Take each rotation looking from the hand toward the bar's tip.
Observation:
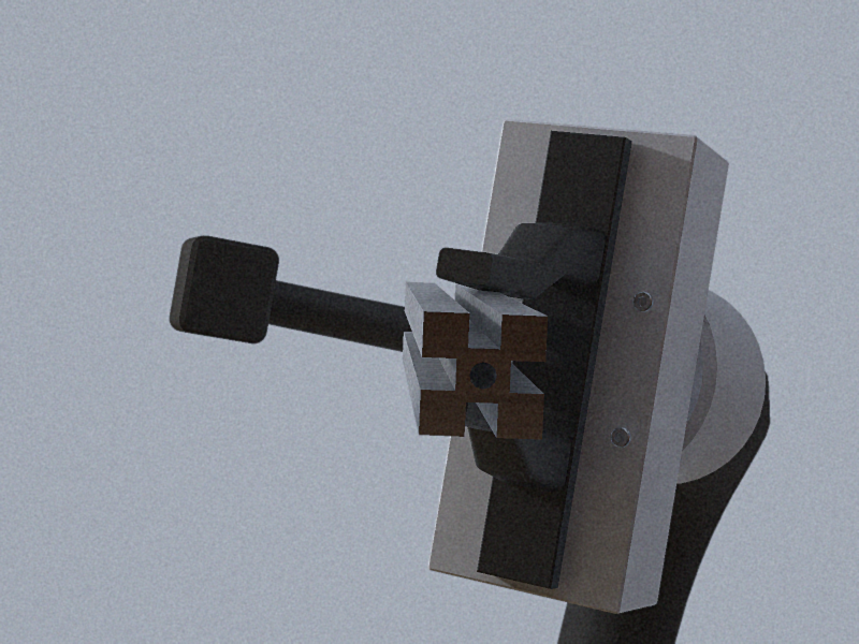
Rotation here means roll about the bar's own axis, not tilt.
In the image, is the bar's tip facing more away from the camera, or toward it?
toward
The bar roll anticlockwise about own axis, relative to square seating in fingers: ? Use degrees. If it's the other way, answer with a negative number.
-7
